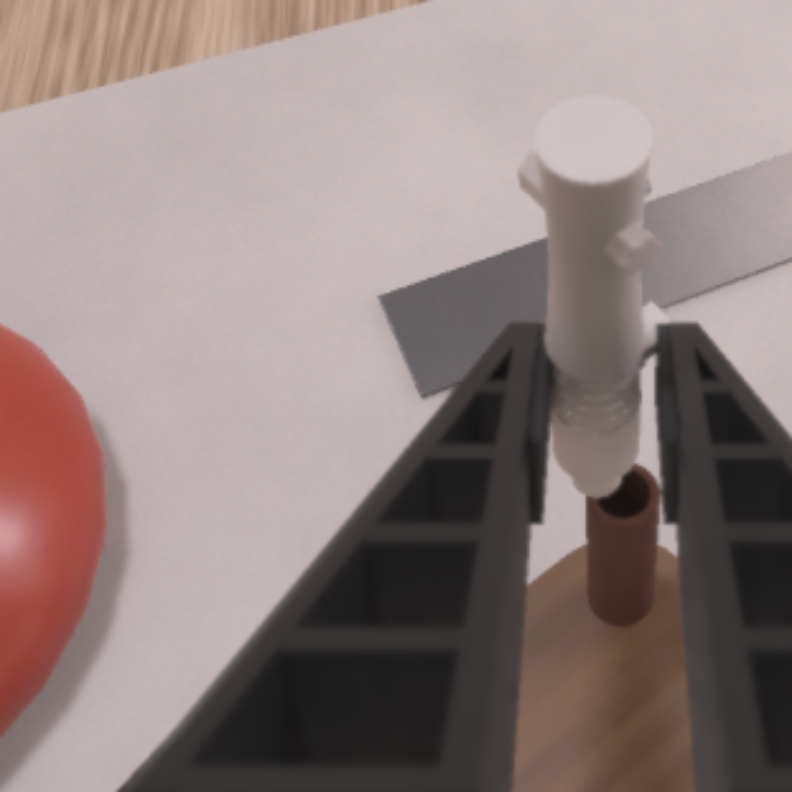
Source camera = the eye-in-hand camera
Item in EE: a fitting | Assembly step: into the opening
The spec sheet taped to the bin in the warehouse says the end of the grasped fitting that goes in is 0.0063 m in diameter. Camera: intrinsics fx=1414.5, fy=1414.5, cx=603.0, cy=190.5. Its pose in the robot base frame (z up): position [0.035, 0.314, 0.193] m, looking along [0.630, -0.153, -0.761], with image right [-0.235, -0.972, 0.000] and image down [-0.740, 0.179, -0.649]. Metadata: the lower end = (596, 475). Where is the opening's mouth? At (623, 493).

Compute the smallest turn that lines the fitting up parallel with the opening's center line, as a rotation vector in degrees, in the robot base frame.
[0, 0, 0]

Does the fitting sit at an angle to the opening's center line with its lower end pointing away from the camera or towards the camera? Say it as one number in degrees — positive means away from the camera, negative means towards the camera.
0

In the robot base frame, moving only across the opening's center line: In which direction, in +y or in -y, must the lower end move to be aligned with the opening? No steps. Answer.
-y

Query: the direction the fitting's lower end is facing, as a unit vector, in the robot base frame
[0.00, 0.00, -1.00]

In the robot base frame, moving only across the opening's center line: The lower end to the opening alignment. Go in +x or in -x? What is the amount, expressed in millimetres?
-x, 1.1 mm

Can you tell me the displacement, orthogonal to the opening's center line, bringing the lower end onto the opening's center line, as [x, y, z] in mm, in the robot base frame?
[-1.1, -3.2, 0.0]

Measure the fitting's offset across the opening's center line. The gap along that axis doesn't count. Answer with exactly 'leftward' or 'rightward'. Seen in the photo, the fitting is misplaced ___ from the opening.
leftward

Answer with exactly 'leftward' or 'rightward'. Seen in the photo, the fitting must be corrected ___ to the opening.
rightward

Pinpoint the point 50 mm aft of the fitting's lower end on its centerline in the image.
(594, 222)

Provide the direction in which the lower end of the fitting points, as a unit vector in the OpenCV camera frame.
[0.00, 0.65, 0.76]

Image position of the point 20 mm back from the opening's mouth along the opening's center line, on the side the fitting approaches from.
(624, 409)

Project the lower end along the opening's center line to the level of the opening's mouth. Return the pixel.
(596, 491)

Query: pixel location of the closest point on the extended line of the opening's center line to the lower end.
(623, 477)
